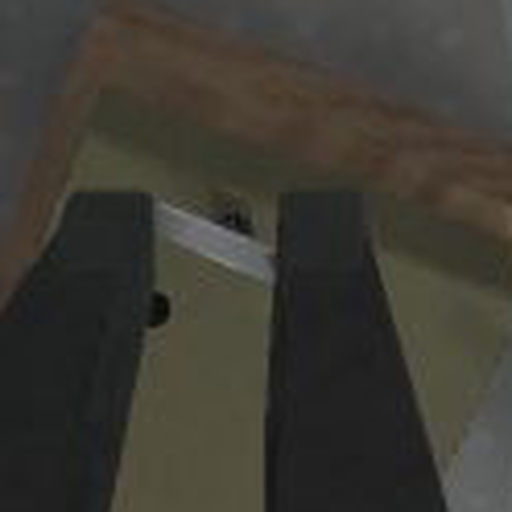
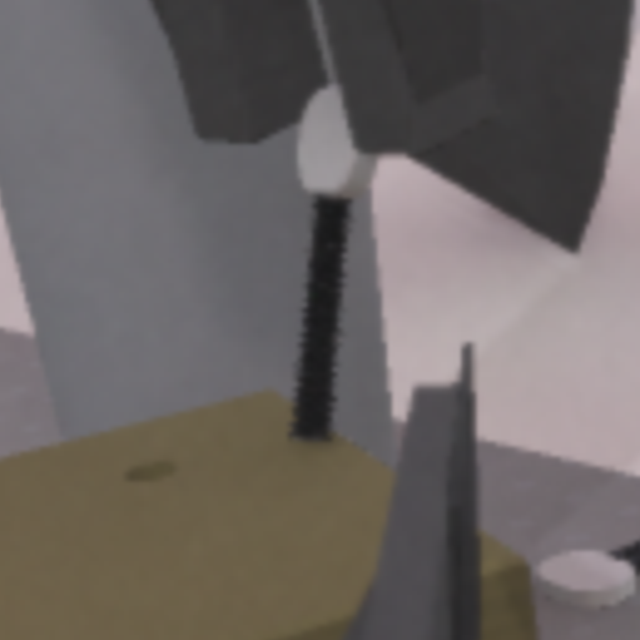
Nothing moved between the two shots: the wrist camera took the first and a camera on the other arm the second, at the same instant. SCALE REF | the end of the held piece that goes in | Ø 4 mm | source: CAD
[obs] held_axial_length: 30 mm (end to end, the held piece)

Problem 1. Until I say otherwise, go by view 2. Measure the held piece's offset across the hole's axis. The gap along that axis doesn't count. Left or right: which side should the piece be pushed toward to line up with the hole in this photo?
left

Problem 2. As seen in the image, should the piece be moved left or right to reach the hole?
Left

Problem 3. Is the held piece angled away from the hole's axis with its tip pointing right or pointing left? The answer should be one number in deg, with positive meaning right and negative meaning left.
-15

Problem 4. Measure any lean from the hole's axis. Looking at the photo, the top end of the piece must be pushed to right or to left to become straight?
left

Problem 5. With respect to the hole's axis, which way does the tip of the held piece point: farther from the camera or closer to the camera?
Closer
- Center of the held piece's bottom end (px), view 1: [235, 231]
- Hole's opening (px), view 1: [150, 308]
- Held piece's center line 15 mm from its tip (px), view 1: [224, 237]
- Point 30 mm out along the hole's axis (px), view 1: [114, 448]
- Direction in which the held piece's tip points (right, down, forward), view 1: [0.02, 0.15, 0.99]
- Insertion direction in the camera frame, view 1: [0.00, -0.20, 0.98]
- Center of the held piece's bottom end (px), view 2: [310, 439]
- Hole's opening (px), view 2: [150, 472]
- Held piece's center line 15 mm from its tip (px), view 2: [326, 262]
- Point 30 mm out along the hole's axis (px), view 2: [84, 121]
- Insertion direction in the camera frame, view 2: [0.10, 0.94, 0.33]
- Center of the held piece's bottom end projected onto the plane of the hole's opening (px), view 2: [312, 450]
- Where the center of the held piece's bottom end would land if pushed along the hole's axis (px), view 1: [236, 227]

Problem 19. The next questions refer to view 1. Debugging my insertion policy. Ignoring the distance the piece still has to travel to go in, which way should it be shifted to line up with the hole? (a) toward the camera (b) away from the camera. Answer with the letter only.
b

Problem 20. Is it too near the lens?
Yes

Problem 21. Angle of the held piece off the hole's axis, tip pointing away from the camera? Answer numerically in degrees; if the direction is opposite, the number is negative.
+19

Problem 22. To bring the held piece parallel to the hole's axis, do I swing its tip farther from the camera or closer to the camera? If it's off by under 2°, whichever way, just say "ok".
Closer
